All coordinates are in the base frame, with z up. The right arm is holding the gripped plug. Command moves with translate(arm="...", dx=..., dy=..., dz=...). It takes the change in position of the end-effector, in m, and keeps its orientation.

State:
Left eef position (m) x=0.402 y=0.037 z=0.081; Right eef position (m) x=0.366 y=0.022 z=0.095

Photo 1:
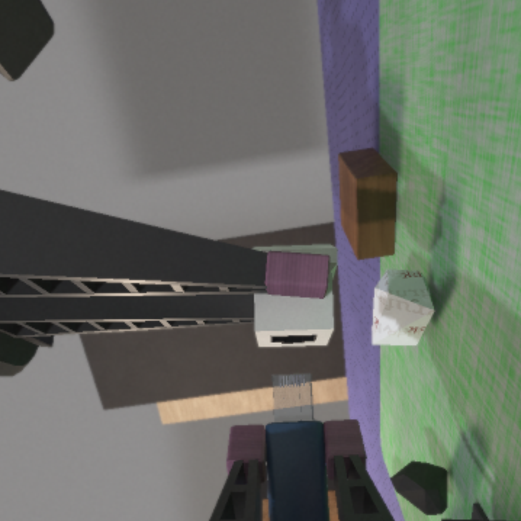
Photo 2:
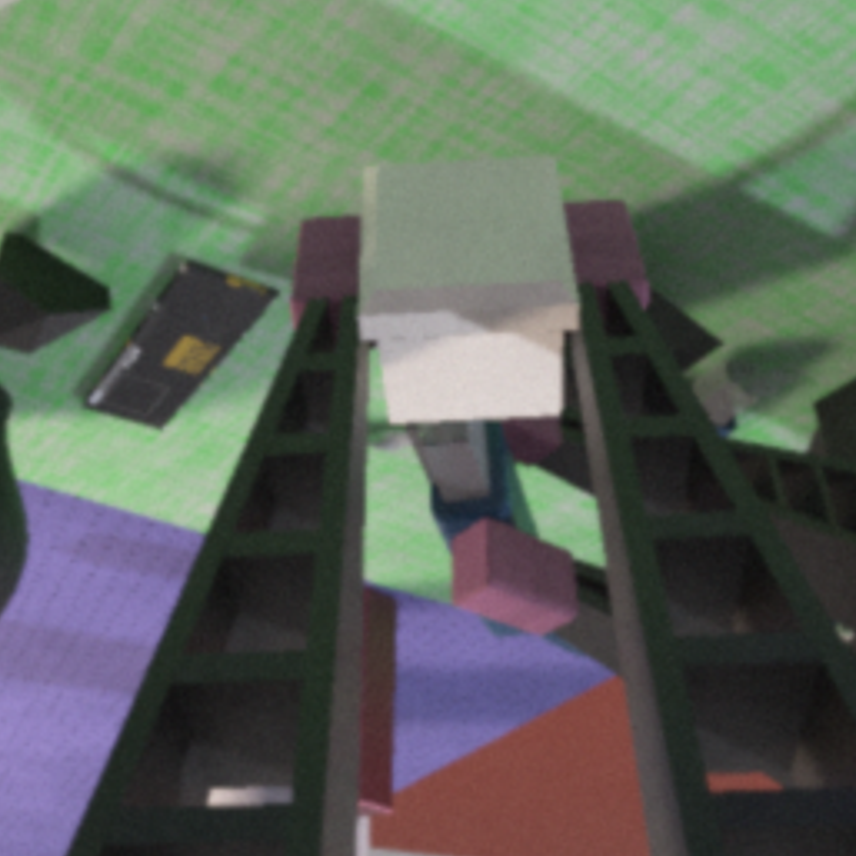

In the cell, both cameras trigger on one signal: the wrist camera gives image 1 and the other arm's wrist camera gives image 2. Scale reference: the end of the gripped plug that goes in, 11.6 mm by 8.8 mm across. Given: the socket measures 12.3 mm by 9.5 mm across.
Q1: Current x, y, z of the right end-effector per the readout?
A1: x=0.366 y=0.022 z=0.095
